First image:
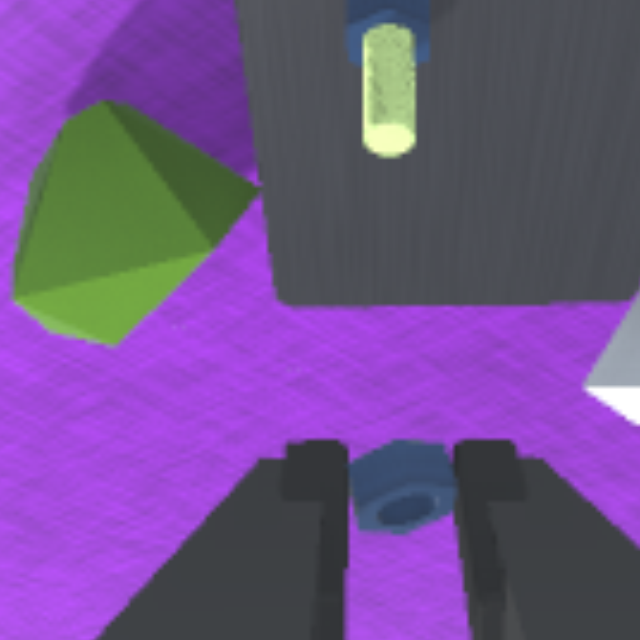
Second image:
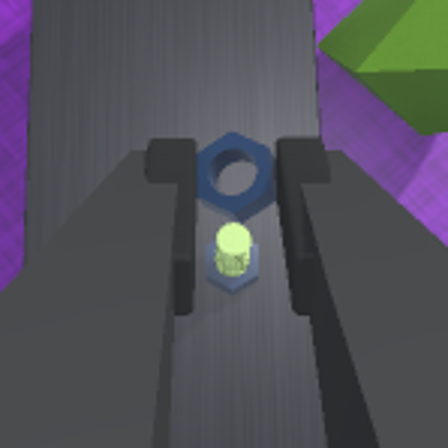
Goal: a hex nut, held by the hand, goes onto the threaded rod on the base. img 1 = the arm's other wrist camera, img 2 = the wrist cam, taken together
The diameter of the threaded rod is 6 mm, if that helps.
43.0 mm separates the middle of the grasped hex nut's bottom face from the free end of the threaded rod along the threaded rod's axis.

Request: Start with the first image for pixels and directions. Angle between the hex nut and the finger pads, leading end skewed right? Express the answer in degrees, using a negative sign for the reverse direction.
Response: -13
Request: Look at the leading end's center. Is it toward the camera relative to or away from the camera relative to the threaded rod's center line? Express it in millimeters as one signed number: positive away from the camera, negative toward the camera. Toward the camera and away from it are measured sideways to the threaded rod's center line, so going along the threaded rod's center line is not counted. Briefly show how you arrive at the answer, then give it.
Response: The first image: leading end at (394,463), threaded rod at (389,139)
The second image: leading end at (240,183), threaded rod at (233,239)
Let g be the gap along the axis, d the offset away from the first image's camera, and s the offset to the right in the first image
s ≈ 0.2 mm
In the first image it looks 30.5 mm out along the axis: 0.78 g + 0.63 d = 30.5
In the second image it looks 7.2 mm out along the axis: 0.27 g + 0.96 d - 0.1 s = 7.2
Solving: g = 42.7 mm, d = -4.5 mm
=> -4.5
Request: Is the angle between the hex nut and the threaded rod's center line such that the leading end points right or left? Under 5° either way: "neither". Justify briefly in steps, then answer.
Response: Leading end at (394,463)
10 mm back along its center line: (419,556)
If it were straight, that would be at (396,559)
The difference has a component of 23.8 px right
At about 10.64 px/mm, that's 23.8 / 10.64 = 2.2 mm
Its tail end leans asin(2.2 / 10) = 13° that way, so its leading end points left
=> left
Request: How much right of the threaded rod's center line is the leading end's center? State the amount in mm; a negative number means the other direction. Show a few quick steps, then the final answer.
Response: Leading end at (394,463), threaded rod at (389,139)
Gap along the axis ≈ 43.0 mm
Pushed straight on, it lands at (390,112)
Its miss has a component of 1.6 px right
Scale that way ≈ 9.02 px/mm
Offset = 1.6 / 9.02 = 0.2 mm
=> +0.2
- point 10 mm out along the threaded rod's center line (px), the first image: (390,213)
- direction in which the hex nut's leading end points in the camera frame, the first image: [-0.22, -0.88, 0.42]
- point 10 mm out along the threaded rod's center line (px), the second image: (235,222)
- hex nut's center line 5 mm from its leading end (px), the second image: (232,171)
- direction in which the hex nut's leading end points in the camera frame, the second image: [0.23, 0.30, 0.93]
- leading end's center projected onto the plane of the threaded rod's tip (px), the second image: (233,265)
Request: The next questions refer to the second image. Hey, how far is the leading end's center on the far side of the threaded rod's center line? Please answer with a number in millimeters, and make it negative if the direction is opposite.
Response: -4.6
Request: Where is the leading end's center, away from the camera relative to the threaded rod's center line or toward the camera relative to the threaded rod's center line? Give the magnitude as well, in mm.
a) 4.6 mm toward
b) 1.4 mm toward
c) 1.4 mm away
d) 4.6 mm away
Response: a
